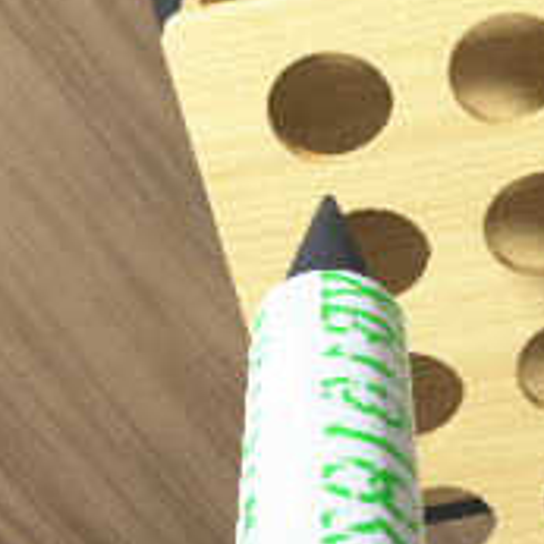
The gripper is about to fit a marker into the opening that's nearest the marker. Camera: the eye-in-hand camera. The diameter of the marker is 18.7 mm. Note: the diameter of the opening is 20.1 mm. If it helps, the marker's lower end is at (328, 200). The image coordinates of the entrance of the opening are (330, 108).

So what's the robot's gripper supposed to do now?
It's lined up and straight, so push it straight in.
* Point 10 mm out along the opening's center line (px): (330, 142)
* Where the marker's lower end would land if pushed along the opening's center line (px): (328, 108)
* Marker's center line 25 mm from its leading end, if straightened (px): (329, 317)
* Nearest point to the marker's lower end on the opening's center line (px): (331, 200)
